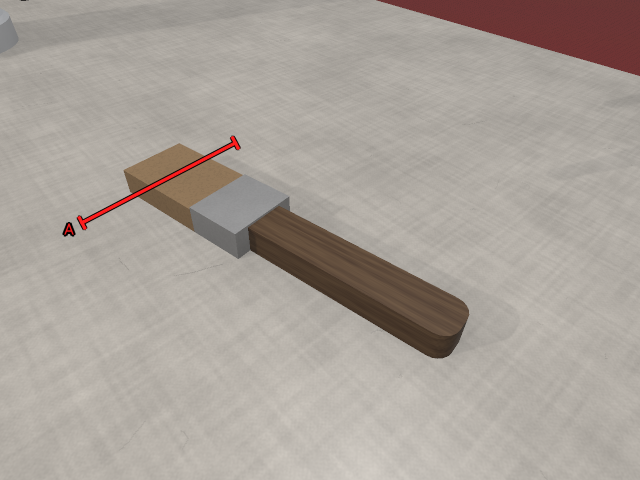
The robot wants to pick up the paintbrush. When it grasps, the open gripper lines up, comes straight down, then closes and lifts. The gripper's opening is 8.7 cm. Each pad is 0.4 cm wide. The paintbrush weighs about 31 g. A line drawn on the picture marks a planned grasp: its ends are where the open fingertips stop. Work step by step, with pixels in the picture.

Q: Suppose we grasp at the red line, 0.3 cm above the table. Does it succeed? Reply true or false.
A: Open fingertips: (81, 222) and (235, 142)
Way in: clear.
The fingers overlap it by 0.9 cm from their tips.
Width at the pads: 3.0 cm
Once gripped, the pads press on it head-on.
Weight: about 31 g
Center of mass: (262, 226), 6.2 cm horizontally from the middle of where it's gripped
The pads can hold that.
Answer: true
